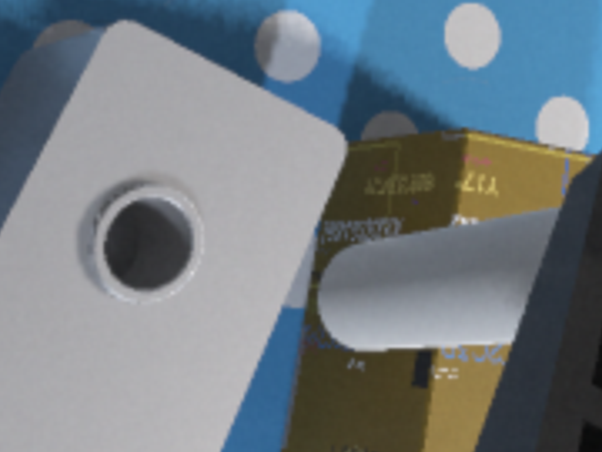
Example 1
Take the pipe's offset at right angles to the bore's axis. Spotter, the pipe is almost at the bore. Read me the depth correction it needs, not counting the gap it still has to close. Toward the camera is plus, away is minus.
-3.1 mm
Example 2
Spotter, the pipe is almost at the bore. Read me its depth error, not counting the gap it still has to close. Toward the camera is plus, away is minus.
+3.1 mm
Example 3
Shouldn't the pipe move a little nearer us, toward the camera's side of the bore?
No
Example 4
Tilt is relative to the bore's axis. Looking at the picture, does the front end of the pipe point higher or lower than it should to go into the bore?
lower
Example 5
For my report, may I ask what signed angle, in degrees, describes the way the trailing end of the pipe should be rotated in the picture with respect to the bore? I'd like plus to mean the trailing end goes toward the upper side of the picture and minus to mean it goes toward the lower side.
-3°
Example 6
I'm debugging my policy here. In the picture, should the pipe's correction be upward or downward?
Upward
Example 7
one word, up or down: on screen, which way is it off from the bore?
down
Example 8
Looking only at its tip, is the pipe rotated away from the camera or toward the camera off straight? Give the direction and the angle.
Away from the camera, 6°
